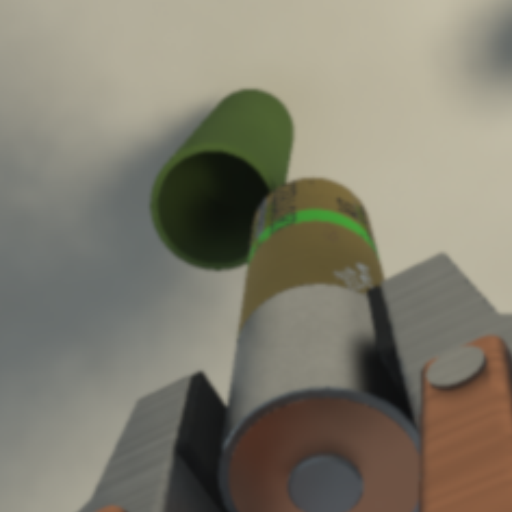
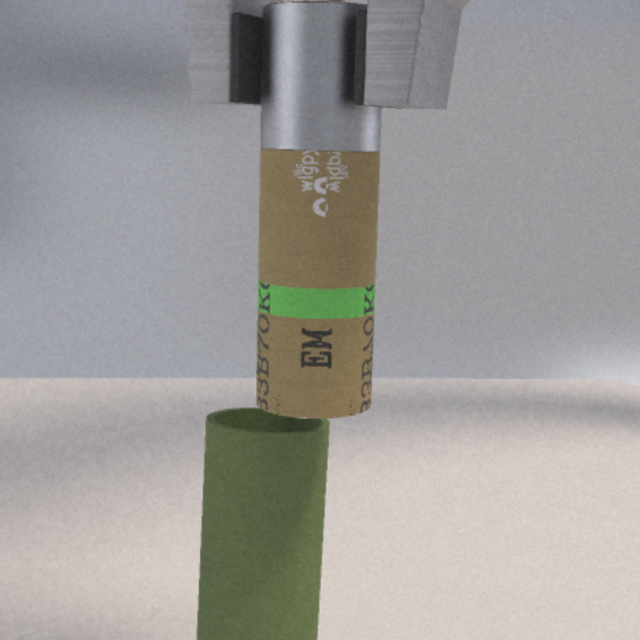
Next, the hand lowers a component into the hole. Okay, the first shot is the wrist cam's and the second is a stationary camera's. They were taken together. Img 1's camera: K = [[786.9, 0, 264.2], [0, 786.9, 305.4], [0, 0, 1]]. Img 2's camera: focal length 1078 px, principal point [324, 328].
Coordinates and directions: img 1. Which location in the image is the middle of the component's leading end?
[311, 234]
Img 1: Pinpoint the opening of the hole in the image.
[215, 208]
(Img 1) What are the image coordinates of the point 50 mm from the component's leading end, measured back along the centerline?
[319, 377]
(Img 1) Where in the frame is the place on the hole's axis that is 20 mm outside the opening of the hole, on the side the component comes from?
[199, 240]
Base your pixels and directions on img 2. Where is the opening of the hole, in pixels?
[268, 419]
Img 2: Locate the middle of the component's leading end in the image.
[313, 404]
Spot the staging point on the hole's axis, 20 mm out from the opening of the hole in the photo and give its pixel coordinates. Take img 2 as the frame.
[273, 319]
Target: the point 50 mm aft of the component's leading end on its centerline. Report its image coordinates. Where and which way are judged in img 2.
[320, 126]
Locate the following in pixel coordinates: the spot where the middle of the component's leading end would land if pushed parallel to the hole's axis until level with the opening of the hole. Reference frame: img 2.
[311, 440]
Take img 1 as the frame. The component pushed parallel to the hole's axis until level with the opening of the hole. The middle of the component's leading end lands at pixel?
[311, 223]
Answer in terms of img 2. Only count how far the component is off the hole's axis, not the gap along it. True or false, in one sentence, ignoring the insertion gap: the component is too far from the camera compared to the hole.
False, it is not too far from the camera.
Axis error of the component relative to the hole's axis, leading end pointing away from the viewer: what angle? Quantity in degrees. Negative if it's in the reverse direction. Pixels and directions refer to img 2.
3
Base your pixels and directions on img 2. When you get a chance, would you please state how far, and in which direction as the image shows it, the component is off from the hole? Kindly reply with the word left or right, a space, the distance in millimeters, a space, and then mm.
right 8.4 mm
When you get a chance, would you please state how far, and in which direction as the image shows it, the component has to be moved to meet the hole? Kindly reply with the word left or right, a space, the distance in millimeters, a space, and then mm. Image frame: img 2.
left 8.4 mm
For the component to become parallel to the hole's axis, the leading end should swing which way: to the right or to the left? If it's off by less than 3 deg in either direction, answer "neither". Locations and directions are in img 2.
neither
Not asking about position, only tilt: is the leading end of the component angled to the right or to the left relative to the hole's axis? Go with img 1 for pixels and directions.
left
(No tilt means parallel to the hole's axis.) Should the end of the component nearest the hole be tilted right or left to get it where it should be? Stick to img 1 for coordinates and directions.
right
